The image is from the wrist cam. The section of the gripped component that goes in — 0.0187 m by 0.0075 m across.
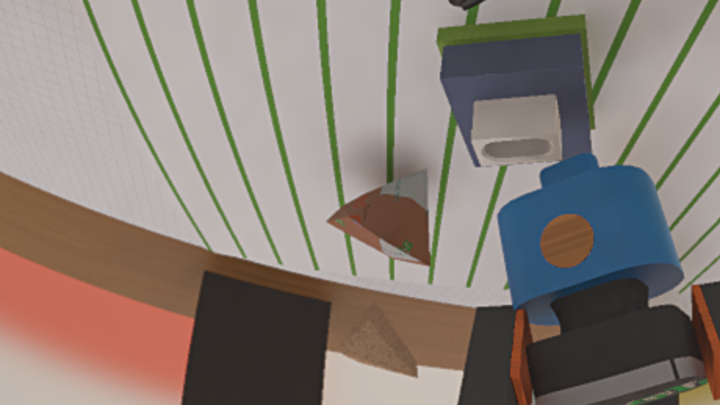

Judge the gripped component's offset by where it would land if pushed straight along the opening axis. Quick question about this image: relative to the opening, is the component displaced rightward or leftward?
It's displaced rightward.
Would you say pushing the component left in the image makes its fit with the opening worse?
No
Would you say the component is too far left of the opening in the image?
No
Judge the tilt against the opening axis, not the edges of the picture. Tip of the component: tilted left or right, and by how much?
Left by 9°
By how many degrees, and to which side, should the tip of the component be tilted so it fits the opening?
9° to the right
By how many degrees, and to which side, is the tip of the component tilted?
9° to the left
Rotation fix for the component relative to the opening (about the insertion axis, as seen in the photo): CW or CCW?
CW
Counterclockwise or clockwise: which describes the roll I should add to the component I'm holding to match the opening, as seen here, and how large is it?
Clockwise, 17°.
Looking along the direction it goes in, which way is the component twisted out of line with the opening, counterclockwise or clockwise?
It's twisted 17° counterclockwise out of line.
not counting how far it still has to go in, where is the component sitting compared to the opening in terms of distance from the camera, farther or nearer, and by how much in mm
nearer, 2.5 mm
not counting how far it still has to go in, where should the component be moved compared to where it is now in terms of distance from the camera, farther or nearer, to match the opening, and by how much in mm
farther, 2.5 mm
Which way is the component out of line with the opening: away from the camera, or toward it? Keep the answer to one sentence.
It is out of line toward the camera.
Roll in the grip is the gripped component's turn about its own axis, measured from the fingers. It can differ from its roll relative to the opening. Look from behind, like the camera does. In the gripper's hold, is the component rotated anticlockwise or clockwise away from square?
It's rotated anticlockwise by 17 degrees.
